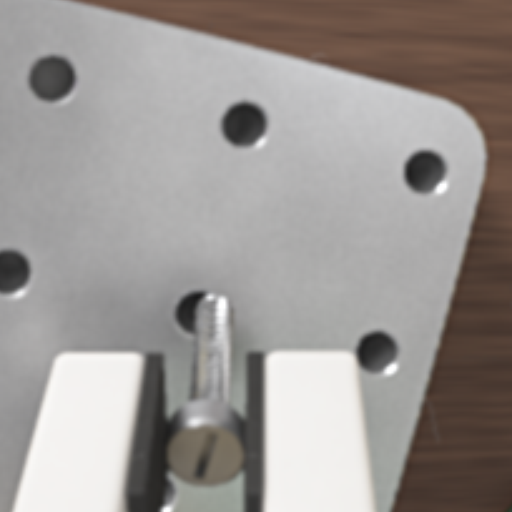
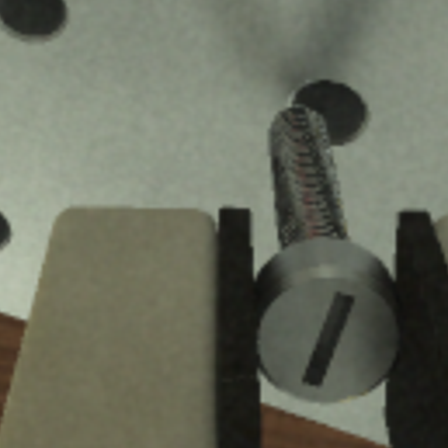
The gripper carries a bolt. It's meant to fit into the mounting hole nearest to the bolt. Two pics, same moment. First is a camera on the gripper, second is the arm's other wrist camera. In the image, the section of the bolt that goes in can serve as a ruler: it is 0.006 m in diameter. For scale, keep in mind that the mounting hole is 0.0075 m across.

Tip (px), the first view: [215, 310]
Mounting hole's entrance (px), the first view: [197, 313]
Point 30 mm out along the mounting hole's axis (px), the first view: [226, 353]
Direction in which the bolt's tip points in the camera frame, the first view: [0.00, -0.51, 0.86]
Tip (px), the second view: [297, 132]
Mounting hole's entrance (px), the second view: [327, 113]
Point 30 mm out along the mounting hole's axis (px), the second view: [280, 323]
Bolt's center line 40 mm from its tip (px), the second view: [326, 327]
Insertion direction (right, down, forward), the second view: [0.19, -0.59, 0.79]
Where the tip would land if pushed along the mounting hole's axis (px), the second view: [301, 117]
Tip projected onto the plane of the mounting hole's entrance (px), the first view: [213, 307]
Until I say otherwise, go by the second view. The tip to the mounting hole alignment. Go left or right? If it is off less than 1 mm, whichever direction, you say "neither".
Right
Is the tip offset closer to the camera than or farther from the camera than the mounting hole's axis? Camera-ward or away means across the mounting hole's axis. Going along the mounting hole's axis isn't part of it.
Farther
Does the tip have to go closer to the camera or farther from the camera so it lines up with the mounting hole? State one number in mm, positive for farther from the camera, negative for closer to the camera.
-1.3
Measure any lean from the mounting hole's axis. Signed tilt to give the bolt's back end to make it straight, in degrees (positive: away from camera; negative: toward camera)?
+18°
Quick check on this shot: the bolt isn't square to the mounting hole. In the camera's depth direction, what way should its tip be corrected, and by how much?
Toward the camera, 18°
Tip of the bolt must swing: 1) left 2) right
2
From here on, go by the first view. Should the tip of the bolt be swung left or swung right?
It should be swung left.
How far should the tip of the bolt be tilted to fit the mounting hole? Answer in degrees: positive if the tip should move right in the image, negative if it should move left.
-10°
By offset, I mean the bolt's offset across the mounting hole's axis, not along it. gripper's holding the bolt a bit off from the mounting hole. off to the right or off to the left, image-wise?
to the right
